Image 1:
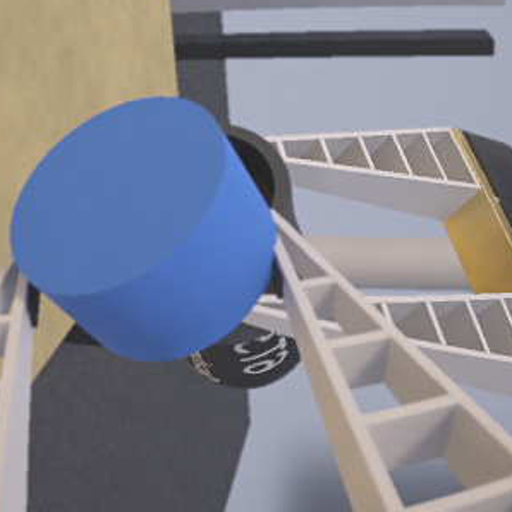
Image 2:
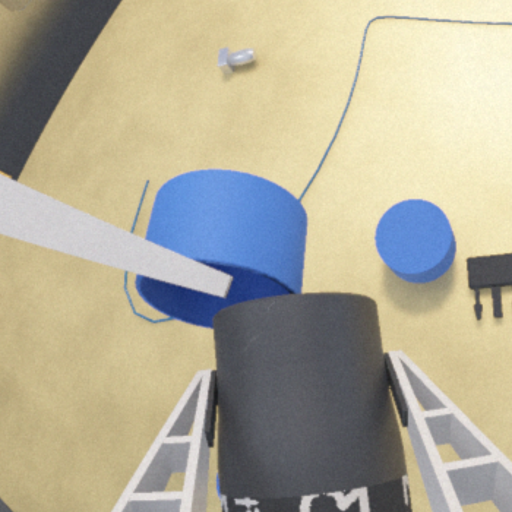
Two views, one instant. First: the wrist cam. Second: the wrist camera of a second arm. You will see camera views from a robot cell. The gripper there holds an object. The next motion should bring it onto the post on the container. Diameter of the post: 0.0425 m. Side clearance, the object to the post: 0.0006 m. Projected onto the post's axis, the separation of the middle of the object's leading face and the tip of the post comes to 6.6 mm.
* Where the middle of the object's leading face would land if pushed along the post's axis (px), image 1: (181, 276)

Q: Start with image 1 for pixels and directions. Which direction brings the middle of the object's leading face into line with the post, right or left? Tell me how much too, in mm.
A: 11.5 mm right

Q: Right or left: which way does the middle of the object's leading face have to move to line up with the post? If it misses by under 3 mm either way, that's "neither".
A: Right
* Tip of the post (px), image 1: (201, 190)
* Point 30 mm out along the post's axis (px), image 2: (284, 202)
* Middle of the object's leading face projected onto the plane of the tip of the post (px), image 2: (218, 323)

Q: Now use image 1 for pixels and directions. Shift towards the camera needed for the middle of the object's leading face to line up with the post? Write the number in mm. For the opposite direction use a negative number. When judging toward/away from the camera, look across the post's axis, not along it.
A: -19.8

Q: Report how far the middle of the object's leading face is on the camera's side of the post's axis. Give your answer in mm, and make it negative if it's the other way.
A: 19.8
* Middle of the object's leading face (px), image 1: (174, 263)
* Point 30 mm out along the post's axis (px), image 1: (176, 111)
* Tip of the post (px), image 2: (294, 310)
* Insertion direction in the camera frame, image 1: [0.15, 0.64, 0.75]
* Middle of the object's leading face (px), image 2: (217, 300)

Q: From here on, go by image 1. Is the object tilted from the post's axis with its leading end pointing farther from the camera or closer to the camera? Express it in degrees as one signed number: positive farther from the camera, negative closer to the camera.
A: -11.6

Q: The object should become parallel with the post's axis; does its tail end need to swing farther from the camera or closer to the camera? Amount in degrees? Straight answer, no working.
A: 11.6° closer

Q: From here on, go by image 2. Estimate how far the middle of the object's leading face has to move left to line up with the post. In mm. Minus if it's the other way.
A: -20.5

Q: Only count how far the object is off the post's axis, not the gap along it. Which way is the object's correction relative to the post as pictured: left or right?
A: Right
